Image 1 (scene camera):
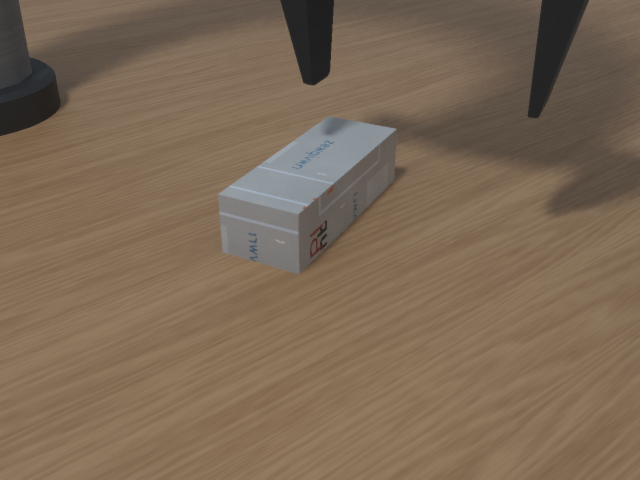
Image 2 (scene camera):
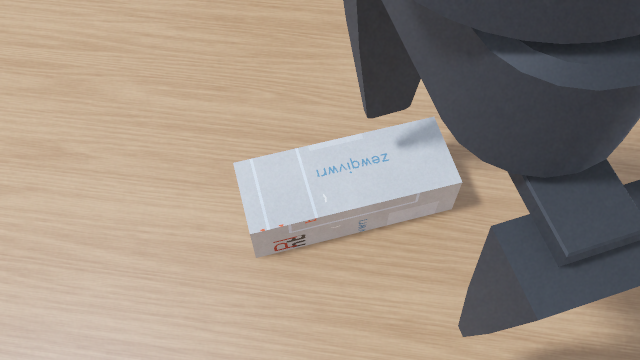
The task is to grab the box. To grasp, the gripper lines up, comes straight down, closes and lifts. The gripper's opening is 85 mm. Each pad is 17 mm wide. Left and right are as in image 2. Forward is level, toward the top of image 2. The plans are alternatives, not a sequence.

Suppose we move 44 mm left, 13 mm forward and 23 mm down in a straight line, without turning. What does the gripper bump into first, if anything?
Nothing

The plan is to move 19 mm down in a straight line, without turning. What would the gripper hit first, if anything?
Nothing

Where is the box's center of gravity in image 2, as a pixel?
(345, 186)

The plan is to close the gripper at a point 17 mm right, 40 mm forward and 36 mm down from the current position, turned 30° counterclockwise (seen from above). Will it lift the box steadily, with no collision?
No.

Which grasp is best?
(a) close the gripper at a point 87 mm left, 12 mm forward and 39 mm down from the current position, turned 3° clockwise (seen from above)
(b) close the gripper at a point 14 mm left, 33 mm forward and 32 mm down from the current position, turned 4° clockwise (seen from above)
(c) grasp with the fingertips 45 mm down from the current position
(b)

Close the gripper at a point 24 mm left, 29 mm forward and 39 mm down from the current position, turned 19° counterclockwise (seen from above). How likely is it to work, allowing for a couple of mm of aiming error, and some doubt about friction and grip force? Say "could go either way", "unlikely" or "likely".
likely
